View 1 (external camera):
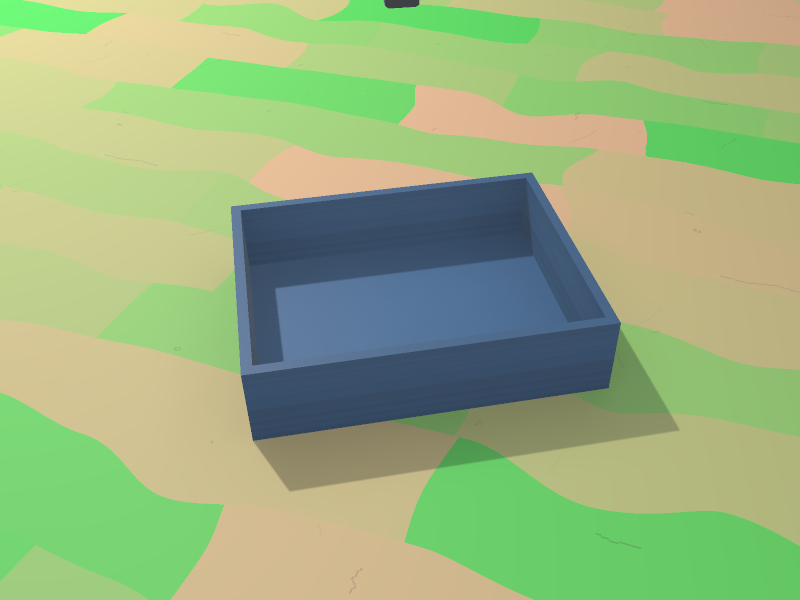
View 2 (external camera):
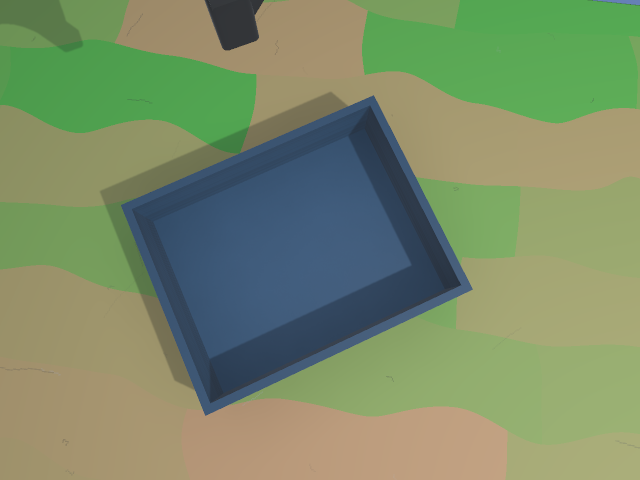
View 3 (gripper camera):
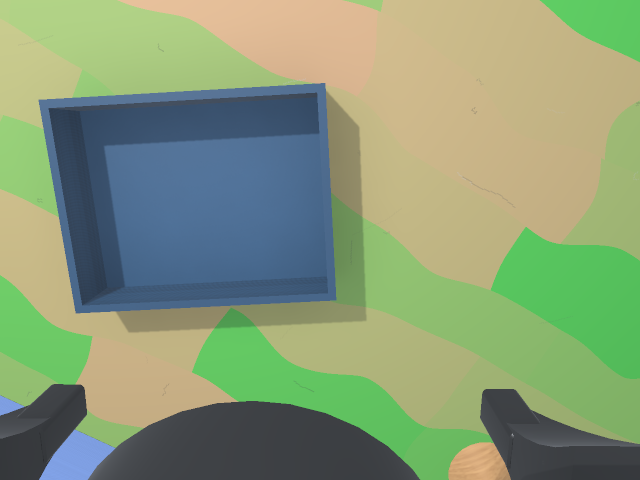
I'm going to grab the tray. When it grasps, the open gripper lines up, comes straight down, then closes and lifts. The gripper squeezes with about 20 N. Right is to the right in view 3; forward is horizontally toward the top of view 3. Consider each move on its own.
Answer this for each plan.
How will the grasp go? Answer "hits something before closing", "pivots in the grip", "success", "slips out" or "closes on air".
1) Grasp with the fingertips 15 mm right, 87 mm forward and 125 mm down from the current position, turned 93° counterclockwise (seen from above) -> hits something before closing
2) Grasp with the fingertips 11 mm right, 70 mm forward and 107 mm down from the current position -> closes on air
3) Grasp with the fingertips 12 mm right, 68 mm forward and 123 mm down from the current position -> success
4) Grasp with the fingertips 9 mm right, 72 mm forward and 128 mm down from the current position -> success
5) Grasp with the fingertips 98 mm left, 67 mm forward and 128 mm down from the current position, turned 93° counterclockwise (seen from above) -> success
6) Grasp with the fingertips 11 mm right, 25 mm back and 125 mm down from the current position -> closes on air
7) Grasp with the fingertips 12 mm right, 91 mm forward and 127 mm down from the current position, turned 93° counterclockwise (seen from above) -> hits something before closing
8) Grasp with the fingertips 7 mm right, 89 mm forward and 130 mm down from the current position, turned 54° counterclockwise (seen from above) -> success
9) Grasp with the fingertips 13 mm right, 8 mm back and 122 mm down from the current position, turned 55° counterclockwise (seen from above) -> slips out
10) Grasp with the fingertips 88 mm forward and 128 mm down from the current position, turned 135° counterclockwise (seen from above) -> slips out
